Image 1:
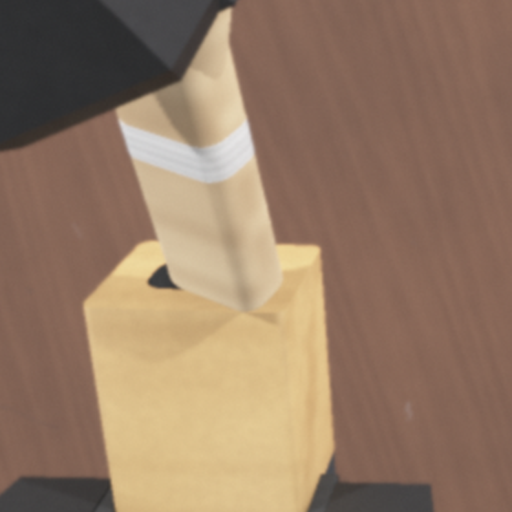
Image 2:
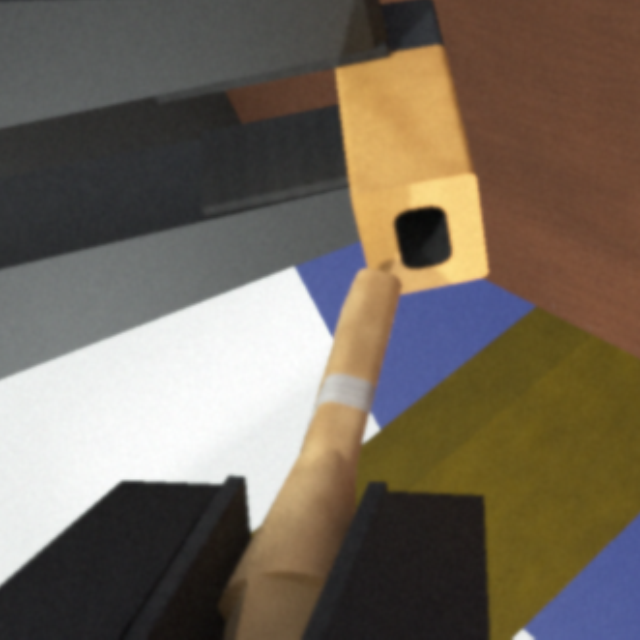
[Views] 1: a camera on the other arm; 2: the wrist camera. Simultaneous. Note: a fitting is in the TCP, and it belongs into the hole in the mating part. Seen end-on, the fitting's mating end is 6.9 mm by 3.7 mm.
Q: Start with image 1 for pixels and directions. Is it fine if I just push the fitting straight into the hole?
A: Not yet. Tilt the fitting's tail end 7° right and 17° farther from the camera, pivoting on its tip. Twist it 24° counterclockwise, as seen from its tail end. Move the fitting 1.2 mm left and 5.6 mm farther from the camera. Then slide it straight in.
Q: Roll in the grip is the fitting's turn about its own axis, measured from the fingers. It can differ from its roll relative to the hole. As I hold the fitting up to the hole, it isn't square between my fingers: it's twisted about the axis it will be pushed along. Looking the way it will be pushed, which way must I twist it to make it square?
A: Counterclockwise
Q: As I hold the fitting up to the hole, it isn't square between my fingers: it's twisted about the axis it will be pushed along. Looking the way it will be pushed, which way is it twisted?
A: Clockwise
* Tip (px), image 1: [228, 280]
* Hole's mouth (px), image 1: [208, 274]
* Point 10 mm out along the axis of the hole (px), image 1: [192, 132]
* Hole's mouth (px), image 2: [423, 238]
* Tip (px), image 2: [372, 294]
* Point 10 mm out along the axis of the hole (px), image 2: [441, 335]
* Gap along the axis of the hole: 2.1 mm
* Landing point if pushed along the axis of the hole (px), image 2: [370, 274]
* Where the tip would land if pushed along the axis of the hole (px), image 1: [231, 311]
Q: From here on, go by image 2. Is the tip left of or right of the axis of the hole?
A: Left
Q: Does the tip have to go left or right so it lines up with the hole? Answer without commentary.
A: Right
